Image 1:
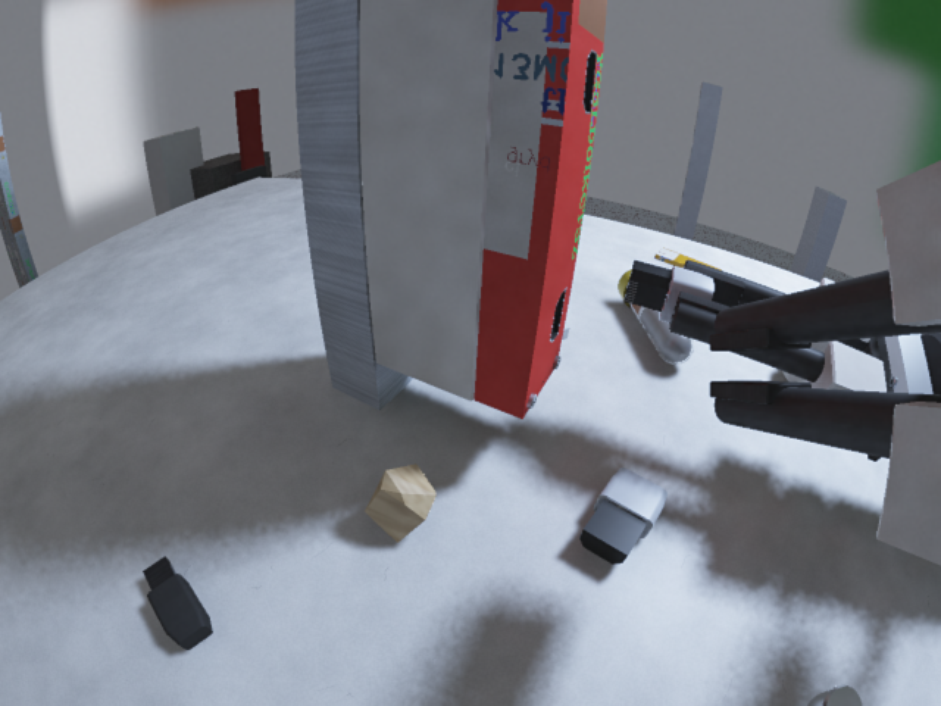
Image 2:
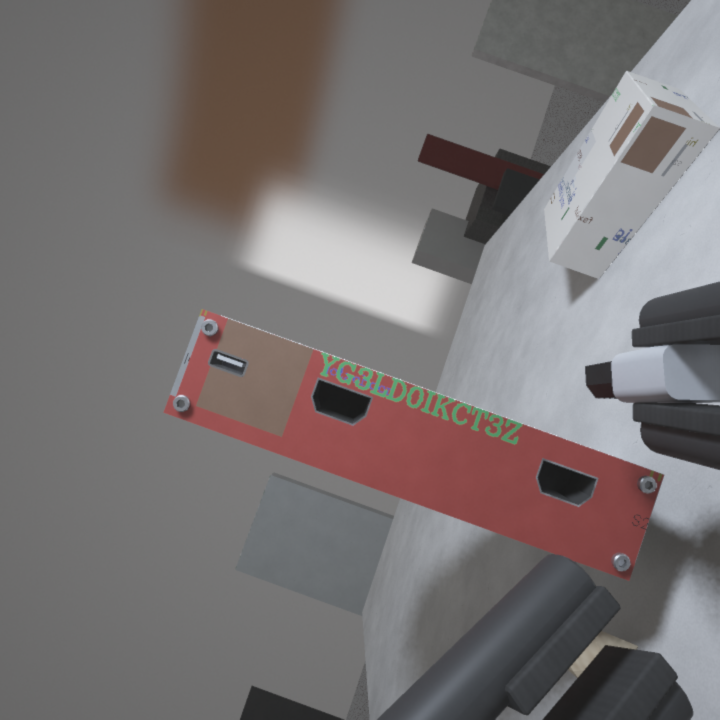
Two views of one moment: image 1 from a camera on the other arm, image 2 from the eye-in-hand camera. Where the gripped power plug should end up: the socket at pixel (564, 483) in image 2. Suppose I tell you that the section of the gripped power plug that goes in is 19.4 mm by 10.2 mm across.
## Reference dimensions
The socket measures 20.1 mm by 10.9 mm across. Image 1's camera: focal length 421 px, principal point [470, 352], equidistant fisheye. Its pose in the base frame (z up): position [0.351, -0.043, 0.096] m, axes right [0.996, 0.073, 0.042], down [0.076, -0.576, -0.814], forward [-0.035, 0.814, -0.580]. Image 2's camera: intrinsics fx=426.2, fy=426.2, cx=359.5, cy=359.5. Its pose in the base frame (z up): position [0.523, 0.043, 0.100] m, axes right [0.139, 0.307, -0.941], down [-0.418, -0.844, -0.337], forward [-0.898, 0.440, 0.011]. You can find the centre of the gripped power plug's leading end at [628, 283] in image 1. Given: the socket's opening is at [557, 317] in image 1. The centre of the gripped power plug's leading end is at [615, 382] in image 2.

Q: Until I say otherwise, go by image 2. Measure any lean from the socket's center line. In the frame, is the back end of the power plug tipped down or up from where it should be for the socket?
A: up
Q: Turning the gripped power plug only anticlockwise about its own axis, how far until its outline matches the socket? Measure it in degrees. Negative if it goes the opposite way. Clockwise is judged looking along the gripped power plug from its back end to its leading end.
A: -19.3
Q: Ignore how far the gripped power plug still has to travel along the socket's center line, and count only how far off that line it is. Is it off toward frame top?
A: Yes
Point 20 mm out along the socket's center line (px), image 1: [607, 333]
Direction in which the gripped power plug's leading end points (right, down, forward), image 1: [-0.92, -0.26, 0.29]
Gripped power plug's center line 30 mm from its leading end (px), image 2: [693, 374]
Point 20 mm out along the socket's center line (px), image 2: [595, 500]
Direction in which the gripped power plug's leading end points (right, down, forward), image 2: [-0.04, 0.12, 0.99]
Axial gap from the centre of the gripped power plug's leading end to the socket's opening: 2.02 cm
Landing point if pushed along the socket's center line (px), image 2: [581, 381]
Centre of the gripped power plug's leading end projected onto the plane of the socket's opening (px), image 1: [585, 270]
